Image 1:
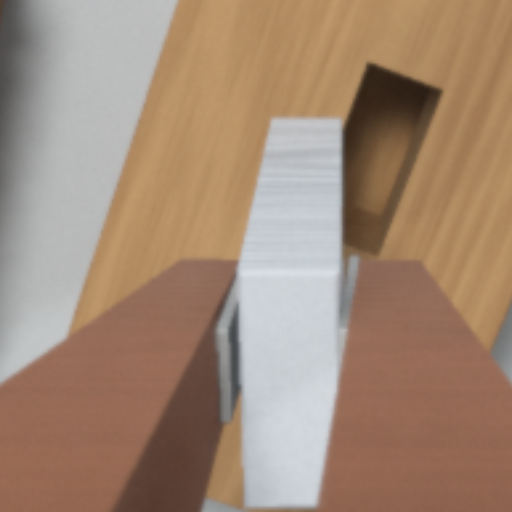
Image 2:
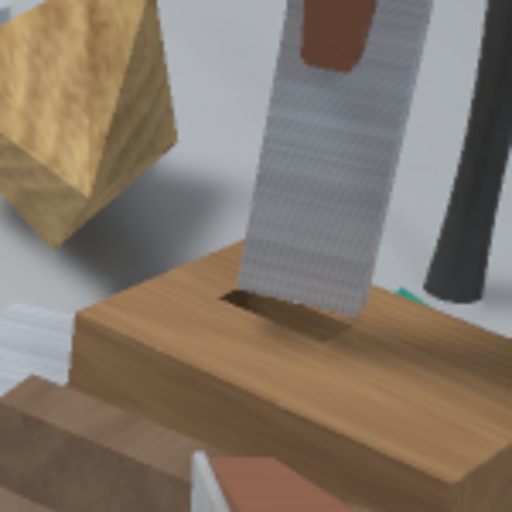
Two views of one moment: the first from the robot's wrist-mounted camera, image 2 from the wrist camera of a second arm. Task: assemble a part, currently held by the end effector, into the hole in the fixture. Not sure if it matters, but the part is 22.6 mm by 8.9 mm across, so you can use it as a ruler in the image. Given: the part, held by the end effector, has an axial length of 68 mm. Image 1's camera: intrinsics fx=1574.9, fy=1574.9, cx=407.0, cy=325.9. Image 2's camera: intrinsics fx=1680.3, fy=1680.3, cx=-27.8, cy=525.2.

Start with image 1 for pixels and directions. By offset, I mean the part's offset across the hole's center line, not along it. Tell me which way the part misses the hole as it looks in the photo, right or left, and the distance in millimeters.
Left, 8.3 millimeters
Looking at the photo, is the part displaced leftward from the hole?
Yes
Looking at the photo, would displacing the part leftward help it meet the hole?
No
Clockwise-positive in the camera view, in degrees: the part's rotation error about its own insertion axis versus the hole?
-21°
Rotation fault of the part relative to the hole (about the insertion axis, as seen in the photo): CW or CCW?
CCW
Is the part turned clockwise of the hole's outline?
No.
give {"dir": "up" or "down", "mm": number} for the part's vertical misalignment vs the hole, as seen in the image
{"dir": "down", "mm": 4.0}
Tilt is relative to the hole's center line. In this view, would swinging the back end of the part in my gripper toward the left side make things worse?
No
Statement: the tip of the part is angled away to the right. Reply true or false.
false
